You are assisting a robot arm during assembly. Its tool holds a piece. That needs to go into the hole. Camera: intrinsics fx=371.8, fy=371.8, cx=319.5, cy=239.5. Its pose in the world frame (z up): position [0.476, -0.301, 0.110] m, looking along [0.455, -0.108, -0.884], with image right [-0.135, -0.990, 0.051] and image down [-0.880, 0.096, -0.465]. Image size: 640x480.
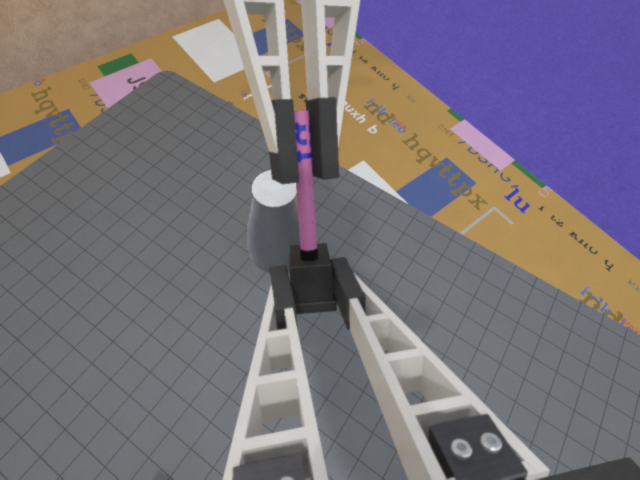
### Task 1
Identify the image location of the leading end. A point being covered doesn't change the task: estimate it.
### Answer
x=308, y=243
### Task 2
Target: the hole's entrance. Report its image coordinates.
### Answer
x=309, y=254
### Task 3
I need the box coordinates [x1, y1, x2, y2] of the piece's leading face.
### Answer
[300, 237, 316, 250]
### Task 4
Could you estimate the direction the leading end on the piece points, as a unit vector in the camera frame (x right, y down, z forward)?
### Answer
[0.06, 0.94, 0.34]
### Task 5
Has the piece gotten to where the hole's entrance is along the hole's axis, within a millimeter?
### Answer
No
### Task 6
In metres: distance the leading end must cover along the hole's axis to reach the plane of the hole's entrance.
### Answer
0.005 m
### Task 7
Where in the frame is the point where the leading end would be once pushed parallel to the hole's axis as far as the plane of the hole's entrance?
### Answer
x=309, y=253
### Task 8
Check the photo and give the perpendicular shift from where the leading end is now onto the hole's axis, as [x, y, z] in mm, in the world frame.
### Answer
[-0.3, 0.0, 0.3]
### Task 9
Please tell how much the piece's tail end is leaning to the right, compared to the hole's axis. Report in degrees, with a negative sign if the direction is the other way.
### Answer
-0.1
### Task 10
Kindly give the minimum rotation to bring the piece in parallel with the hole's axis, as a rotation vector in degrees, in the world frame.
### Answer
[0, 0, 0]
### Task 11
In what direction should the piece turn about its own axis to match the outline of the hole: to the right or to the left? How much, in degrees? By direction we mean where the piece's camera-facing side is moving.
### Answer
0.0 degrees
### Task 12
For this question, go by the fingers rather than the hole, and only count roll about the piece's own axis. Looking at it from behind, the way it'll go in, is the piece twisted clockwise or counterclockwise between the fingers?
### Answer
clockwise
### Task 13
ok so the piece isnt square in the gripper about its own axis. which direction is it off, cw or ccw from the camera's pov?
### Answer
cw
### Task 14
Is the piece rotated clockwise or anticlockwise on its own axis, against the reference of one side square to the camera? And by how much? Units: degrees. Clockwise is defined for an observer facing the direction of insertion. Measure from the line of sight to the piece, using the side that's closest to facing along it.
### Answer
0.5 degrees anticlockwise
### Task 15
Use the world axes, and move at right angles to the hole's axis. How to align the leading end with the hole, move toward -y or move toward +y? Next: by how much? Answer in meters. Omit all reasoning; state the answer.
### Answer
0.000 m
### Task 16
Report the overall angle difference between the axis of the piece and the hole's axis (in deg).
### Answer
0.1
